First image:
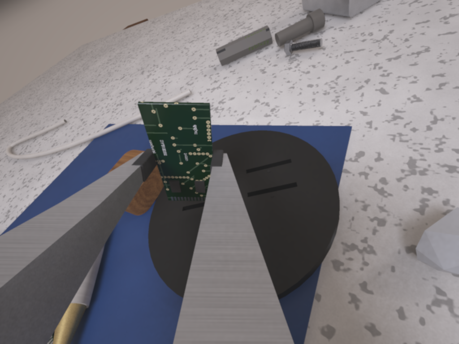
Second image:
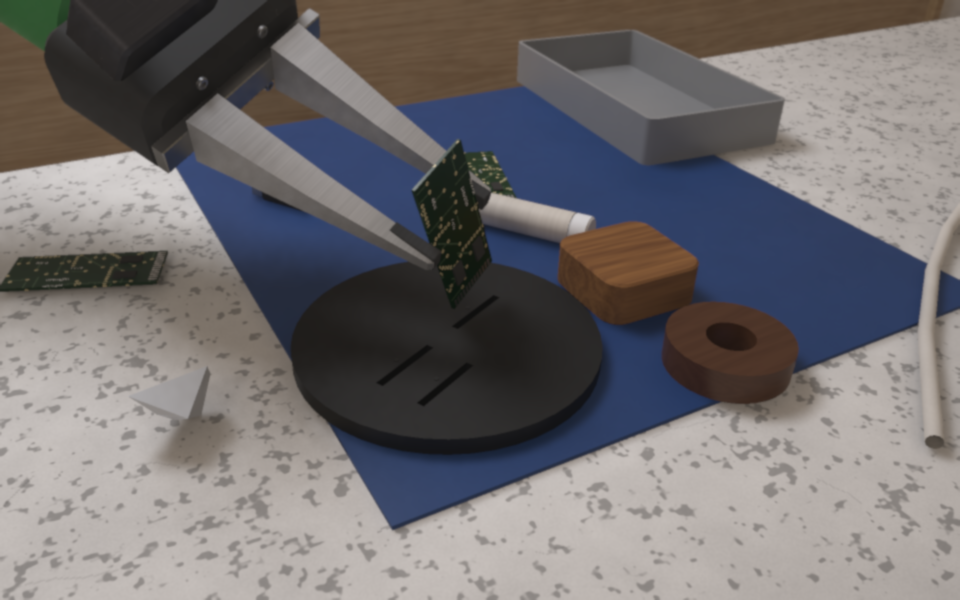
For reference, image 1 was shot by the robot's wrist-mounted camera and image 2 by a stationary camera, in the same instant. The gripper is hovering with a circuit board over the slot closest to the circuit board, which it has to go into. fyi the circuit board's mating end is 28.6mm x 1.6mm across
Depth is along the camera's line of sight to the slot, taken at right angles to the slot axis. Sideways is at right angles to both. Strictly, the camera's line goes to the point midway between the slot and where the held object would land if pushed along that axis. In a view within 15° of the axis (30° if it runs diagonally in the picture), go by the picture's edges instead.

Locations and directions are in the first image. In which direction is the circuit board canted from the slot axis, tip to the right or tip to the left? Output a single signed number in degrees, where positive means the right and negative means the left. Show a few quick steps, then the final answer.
Tip at (192, 199)
50 mm back along its center line: (180, 136)
If it were straight, that would be at (140, 142)
The difference has a component of 33.4 px to the right
At about 2.21 px/mm, that's 33.4 / 2.21 = 15.1 mm
Its tail end leans asin(15.1 / 50) = 18° that way, so its tip points to the left
Final answer: -18

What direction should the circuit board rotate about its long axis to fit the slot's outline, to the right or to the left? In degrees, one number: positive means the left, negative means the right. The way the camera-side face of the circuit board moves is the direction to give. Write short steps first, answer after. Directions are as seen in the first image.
Across its tip, its midline runs from (168, 199) to (215, 200)
Matched to the slot, that would run from (168, 199) to (215, 200)
So it's rolled about 0°
Final answer: 0

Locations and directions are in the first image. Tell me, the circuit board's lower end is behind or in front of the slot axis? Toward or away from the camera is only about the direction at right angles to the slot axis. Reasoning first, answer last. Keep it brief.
The first image: tip at (192, 199), slot at (202, 204)
The second image: tip at (472, 284), slot at (476, 311)
Let g be the gap along the axis, d the offset away from the first image's camera, and s the offset to the right in the first image
s ≈ -3.0 mm
In the first image it looks 6.5 mm out along the axis: 0.68 g + 0.74 d + 0.01 s = 6.5
In the second image it looks -1.9 mm across the axis (right is positive): 1.0 d + 0.06 s = -1.9
Solving: g = 11.5 mm, d = -1.7 mm
Final answer: In front
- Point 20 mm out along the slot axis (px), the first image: (187, 187)
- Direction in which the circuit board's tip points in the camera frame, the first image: [-0.02, 0.67, 0.74]
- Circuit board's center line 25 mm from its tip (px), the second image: (460, 243)
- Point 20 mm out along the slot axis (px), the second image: (477, 270)
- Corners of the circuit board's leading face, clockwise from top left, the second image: (489, 259), (492, 261), (454, 309), (451, 308)
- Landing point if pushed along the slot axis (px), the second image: (471, 307)
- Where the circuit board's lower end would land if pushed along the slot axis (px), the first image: (200, 209)

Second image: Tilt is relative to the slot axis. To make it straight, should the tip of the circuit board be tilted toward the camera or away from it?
The tip should be tilted 19° toward the camera.

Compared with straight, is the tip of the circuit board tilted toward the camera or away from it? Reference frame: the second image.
The tip is tilted 19° away from the camera.
